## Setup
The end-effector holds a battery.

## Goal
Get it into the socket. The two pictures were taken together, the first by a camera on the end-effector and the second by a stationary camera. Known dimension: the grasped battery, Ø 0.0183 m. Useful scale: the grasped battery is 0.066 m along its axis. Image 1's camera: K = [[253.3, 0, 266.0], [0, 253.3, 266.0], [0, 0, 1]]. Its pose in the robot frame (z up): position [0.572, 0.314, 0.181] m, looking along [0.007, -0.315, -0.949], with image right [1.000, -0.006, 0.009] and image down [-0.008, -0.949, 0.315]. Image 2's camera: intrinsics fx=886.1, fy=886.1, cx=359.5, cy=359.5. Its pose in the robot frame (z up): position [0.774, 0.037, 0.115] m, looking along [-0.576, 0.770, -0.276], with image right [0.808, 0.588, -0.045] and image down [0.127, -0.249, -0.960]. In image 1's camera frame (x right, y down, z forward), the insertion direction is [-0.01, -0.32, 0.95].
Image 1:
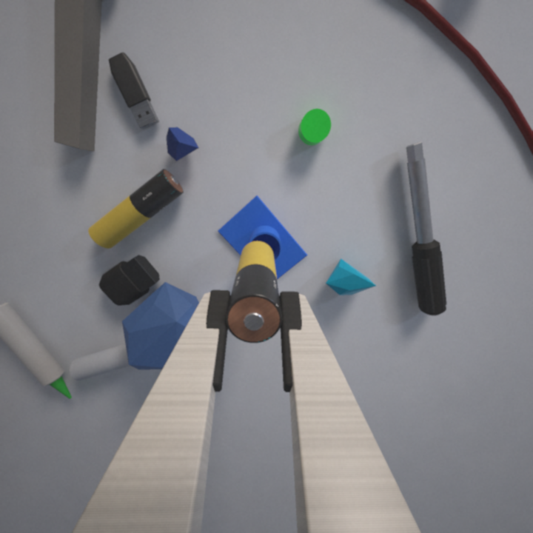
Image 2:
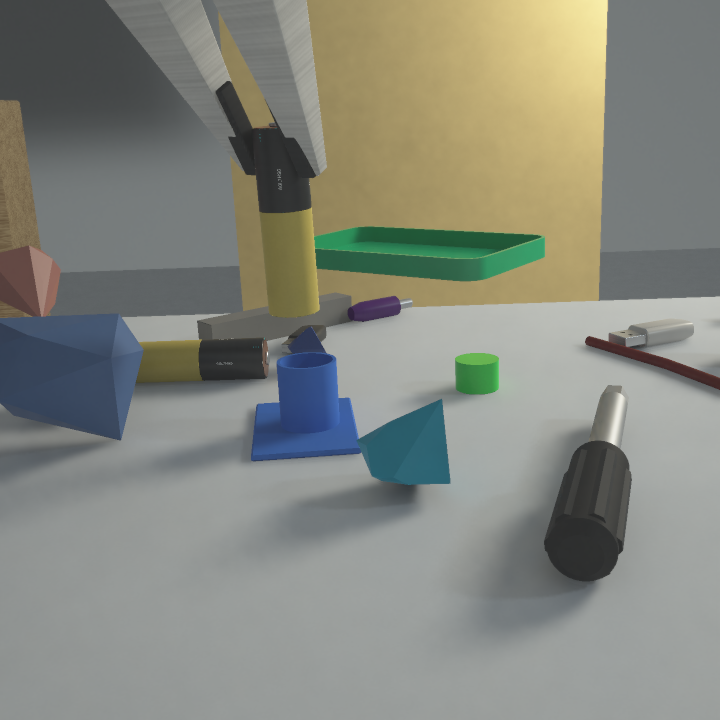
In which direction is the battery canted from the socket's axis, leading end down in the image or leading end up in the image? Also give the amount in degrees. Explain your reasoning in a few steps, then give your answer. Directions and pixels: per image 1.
Leading end at [257, 256]
50 mm back along its center line: [255, 298]
If it were straight, that would be at [253, 294]
The difference has a component of 4.4 px down in the image
At about 2.43 px/mm, that's 4.4 / 2.43 = 1.8 mm
Its back end leans asin(1.8 / 50) = 2° that way, so its leading end points up in the image
=> Up, 2°
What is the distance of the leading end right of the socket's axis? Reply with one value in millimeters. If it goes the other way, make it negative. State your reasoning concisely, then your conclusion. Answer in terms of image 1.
Leading end at [257, 256], socket at [265, 249]
Gap along the axis ≈ 17.7 mm
Pushed straight in, it lands at [258, 248]
Its miss has a component of 7.0 px left
Scale that way ≈ 1.59 px/mm
Offset = 7.0 / 1.59 = 4.4 mm
=> -4.4
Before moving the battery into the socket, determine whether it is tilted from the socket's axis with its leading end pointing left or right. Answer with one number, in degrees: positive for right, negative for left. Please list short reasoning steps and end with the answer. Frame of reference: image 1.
Leading end at [257, 256]
50 mm back along its center line: [255, 298]
If it were straight, that would be at [253, 294]
The difference has a component of 1.0 px right
At about 2.67 px/mm, that's 1.0 / 2.67 = 0.4 mm
Its back end leans asin(0.4 / 50) = 0° that way
=> 0
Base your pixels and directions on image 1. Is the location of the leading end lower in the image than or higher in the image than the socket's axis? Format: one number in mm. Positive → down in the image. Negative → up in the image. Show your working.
Leading end at [257, 256], socket at [265, 249]
Gap along the axis ≈ 17.7 mm
Pushed straight in, it lands at [258, 248]
Its miss has a component of 0.3 px up in the image
Scale that way ≈ 1.55 px/mm
Offset = 0.3 / 1.55 = 0.2 mm
=> -0.2
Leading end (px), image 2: [294, 311]
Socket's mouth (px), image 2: [306, 360]
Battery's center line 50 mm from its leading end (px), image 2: [282, 171]
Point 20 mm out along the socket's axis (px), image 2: [302, 306]
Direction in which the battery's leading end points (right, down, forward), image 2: [0.06, 0.95, 0.31]
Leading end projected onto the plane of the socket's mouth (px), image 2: [297, 358]
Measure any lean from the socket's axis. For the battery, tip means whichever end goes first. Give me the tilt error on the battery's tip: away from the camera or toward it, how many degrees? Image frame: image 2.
Away from the camera, 2°
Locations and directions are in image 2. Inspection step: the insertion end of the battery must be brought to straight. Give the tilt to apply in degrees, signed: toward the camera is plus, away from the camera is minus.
2°
